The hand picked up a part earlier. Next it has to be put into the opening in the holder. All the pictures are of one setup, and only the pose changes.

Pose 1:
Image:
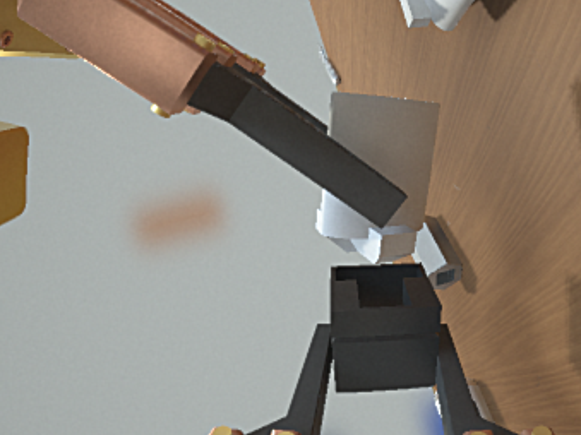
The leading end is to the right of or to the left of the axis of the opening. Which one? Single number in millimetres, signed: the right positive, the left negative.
-3

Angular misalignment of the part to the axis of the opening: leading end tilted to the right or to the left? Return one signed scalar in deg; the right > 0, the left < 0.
-6

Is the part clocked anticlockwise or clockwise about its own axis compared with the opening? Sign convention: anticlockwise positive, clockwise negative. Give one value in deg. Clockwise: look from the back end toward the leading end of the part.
26
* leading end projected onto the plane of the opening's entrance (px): (372, 289)

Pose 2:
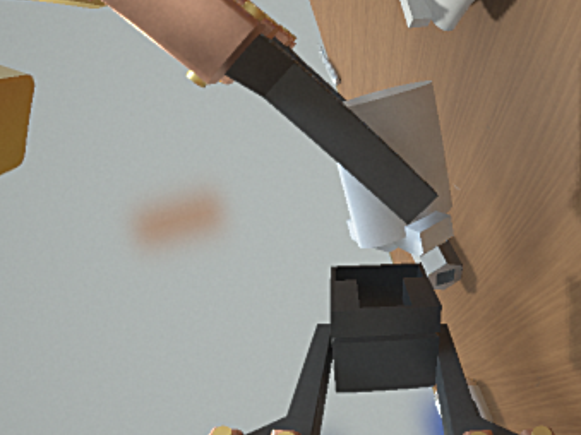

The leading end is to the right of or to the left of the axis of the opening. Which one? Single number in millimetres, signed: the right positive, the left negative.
9

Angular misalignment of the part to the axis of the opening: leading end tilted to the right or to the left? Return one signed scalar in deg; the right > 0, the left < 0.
11

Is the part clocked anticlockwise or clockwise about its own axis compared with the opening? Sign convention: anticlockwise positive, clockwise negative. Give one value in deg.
29
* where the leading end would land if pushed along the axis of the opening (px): (411, 287)

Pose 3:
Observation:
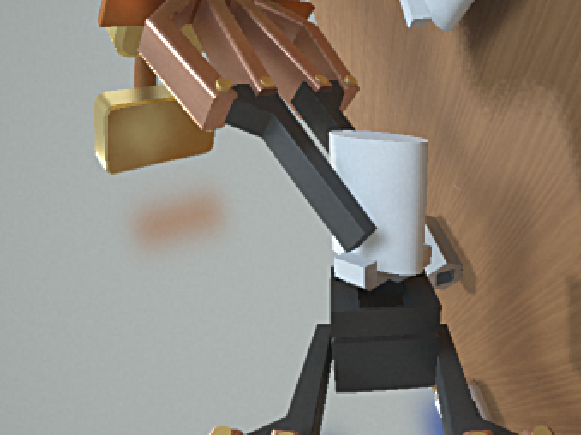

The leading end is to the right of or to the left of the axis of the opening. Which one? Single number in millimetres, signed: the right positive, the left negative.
-2

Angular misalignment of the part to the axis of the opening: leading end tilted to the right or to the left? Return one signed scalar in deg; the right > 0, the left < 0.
0

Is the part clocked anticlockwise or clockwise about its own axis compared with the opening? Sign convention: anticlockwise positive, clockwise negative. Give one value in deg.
-43
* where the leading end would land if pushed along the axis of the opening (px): (375, 281)

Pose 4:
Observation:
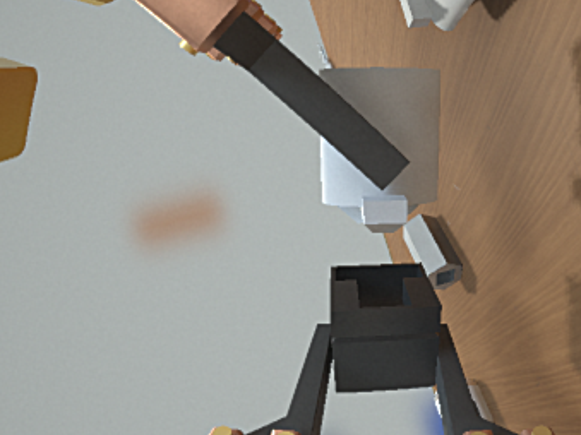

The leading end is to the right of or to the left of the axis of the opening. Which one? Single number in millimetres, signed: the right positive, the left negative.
0

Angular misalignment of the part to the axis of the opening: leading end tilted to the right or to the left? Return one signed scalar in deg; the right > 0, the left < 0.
0

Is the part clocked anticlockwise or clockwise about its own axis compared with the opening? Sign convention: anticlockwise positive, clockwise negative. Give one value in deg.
0
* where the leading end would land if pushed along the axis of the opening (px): (380, 284)

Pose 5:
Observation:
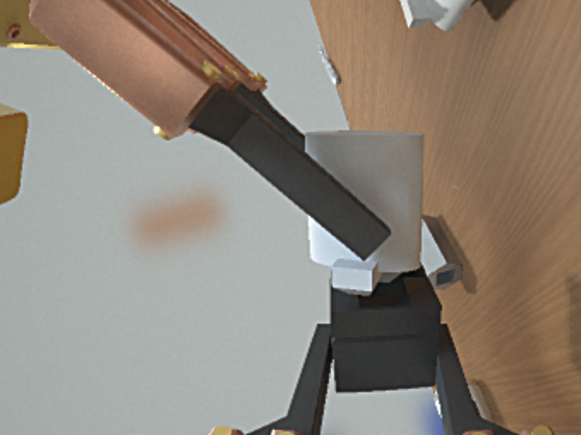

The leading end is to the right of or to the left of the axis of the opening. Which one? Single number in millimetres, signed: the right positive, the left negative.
-5

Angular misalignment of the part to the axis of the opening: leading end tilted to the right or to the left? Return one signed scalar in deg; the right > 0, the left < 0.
0

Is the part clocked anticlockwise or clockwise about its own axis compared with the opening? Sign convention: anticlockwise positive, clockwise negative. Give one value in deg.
-19
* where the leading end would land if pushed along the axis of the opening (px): (364, 289)
